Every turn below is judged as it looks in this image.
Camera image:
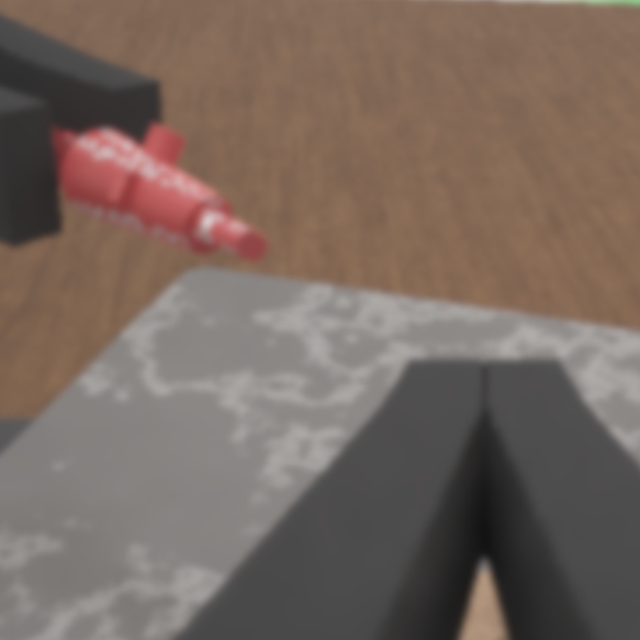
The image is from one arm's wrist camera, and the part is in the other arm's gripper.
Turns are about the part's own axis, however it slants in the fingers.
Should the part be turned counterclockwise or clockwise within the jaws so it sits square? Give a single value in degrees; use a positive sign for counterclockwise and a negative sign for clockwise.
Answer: 31
